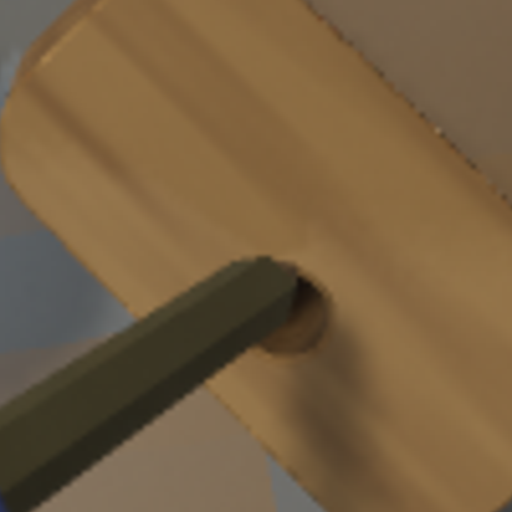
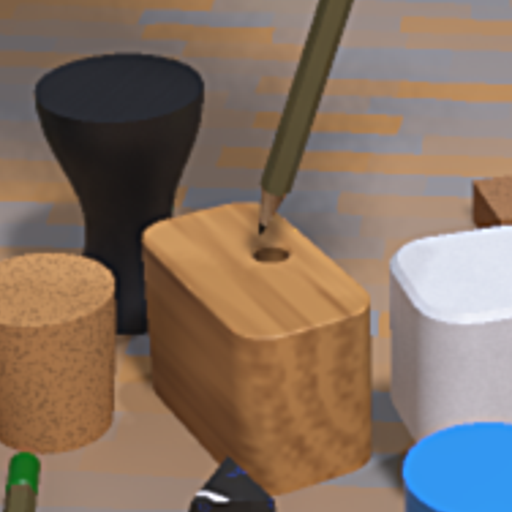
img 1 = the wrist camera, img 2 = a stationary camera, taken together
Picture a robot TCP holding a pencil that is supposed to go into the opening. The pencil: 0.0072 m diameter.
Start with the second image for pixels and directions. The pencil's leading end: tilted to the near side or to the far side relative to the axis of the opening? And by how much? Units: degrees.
far side, 5°

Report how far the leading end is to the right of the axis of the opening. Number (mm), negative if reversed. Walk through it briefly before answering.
Leading end at [260, 234], opening at [271, 252]
Gap along the axis ≈ 8.1 mm
Pushed straight in, it lands at [261, 265]
Its miss has a component of 10.4 px left
Scale that way ≈ 4.34 px/mm
Offset = 10.4 / 4.34 = 2.4 mm
So: -2.4

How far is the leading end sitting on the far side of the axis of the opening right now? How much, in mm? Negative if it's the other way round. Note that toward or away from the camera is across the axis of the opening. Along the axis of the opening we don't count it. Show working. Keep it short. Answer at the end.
Leading end at [260, 234], opening at [271, 252]
Gap along the axis ≈ 8.1 mm
Pushed straight in, it lands at [261, 265]
Its miss has a component of 12.0 px to the near side
Scale that way ≈ 2.09 px/mm
Offset = 12.0 / 2.09 = 5.7 mm
So: -5.7

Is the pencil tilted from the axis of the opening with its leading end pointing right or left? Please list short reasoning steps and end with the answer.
Leading end at [260, 234]
50 mm back along its center line: [321, 46]
If it were straight, that would be at [252, 29]
The difference has a component of 68.6 px right
At about 4.65 px/mm, that's 68.6 / 4.65 = 14.8 mm
Its back end leans asin(14.8 / 50) = 17° that way, so its leading end points left
So: left
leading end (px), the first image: [294, 267]
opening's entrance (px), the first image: [285, 316]
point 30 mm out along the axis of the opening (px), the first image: [306, 381]
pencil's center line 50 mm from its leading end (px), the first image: [136, 375]
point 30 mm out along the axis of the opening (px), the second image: [266, 135]
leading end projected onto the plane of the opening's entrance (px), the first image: [289, 253]

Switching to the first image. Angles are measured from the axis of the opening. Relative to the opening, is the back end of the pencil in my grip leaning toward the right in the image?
No

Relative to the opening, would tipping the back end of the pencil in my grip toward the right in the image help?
Yes
